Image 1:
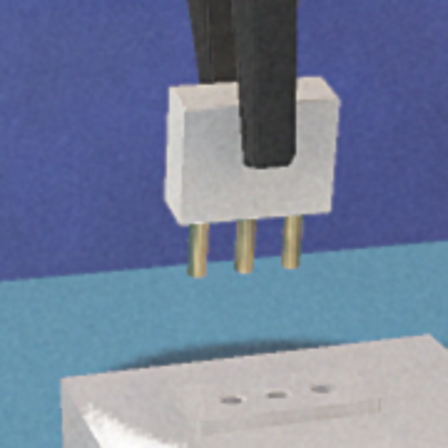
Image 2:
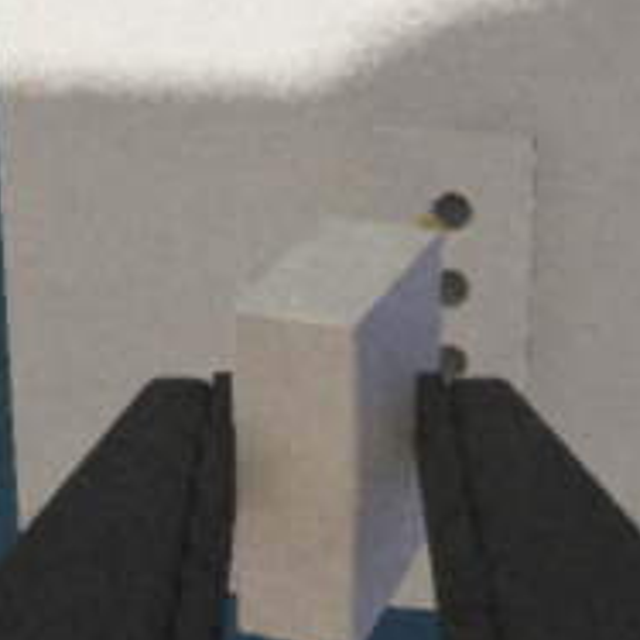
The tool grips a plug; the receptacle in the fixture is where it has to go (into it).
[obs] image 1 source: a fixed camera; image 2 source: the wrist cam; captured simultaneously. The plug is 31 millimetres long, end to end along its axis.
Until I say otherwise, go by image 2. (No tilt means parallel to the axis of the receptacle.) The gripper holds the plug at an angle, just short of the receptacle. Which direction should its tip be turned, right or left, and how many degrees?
Left, 11 degrees
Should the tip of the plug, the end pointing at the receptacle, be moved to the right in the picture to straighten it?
No
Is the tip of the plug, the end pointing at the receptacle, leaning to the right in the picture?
Yes
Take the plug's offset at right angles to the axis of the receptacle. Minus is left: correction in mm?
1.4 mm
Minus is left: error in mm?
-1.4 mm
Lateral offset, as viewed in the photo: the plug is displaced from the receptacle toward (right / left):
Left
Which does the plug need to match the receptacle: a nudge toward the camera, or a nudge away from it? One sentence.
It needs a nudge away from the camera.
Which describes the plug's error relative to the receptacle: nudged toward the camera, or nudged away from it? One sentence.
It's nudged toward the camera.
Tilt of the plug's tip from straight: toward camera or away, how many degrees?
Toward, 3°
